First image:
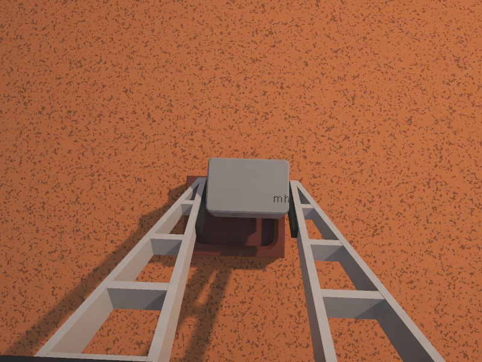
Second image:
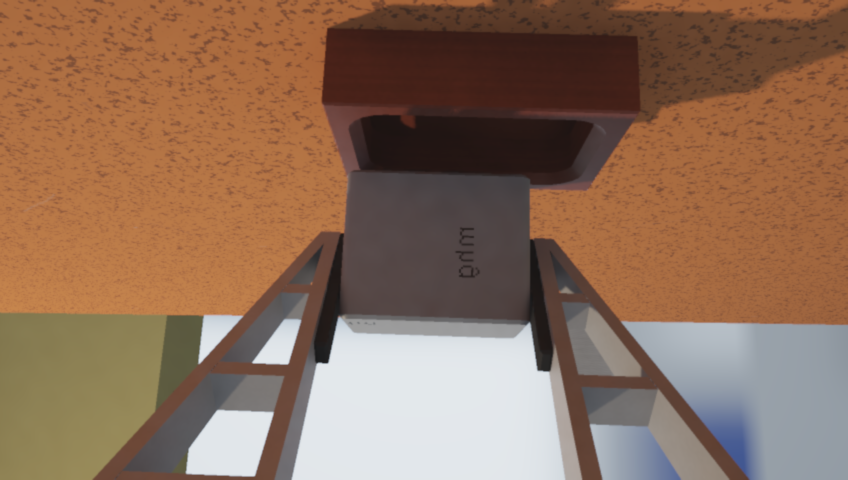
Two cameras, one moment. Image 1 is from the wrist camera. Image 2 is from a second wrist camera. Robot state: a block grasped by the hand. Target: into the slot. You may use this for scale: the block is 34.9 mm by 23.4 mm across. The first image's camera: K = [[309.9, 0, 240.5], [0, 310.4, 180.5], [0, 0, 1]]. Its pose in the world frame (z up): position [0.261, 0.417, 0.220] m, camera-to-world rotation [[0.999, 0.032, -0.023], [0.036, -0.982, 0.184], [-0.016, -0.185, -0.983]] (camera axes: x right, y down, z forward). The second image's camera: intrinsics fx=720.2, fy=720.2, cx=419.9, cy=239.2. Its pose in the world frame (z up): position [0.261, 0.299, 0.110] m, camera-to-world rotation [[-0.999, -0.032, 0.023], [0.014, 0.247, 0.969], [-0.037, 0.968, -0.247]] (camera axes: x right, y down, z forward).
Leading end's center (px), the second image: [438, 190]
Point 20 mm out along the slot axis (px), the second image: [471, 255]
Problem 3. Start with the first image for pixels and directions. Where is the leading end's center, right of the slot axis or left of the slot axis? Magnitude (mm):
Right, 7 mm
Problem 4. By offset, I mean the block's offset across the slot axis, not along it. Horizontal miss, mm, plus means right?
7 mm
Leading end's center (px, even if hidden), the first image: [247, 194]
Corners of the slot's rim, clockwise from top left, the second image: [356, 118], [600, 125], [567, 182], [371, 176]
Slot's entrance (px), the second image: [473, 153]
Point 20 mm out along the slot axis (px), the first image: [232, 212]
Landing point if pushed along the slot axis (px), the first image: [247, 195]
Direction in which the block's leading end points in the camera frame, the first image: [0.02, 0.18, 0.98]
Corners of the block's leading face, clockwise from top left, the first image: [215, 172], [280, 174], [280, 217], [213, 215]
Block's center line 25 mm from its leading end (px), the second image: [434, 311]
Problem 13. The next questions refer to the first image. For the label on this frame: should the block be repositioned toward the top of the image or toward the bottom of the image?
Bottom
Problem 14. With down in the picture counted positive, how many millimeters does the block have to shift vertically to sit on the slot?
10 mm
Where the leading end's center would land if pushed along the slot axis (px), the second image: [438, 171]
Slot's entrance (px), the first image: [234, 215]
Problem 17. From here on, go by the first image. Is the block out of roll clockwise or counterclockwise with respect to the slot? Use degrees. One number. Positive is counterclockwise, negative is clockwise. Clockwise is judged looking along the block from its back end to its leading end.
0
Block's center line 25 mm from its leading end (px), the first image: [247, 186]
